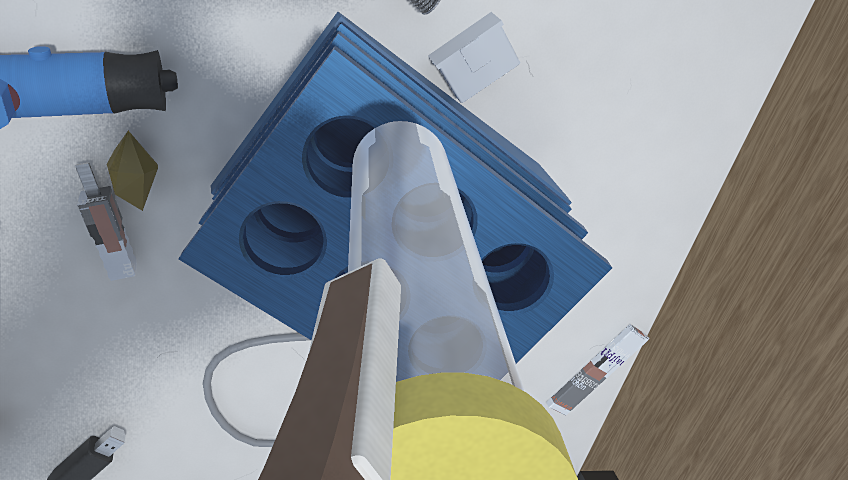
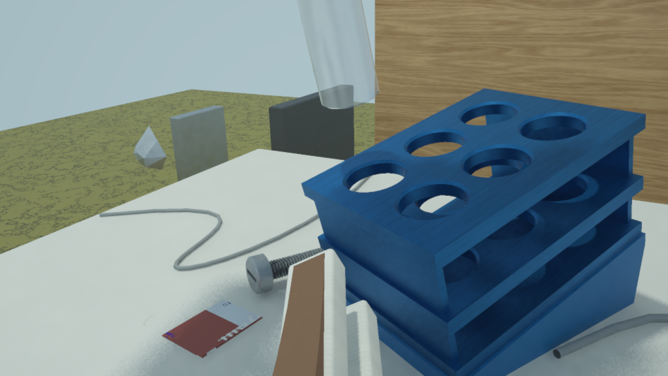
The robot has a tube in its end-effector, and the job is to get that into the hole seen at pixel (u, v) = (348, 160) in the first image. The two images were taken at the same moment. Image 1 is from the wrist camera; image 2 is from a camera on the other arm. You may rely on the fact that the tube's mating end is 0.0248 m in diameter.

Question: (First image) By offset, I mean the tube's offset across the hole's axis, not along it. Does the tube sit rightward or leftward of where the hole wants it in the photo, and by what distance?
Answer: Rightward, 14.6 mm

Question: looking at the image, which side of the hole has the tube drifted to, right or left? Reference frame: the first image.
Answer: right

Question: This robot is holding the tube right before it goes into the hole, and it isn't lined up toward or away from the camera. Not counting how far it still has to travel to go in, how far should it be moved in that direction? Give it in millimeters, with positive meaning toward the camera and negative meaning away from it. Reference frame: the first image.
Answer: -8.1 mm

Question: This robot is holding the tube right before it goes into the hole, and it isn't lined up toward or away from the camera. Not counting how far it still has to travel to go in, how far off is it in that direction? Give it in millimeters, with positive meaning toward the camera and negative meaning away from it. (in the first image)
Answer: +8.1 mm
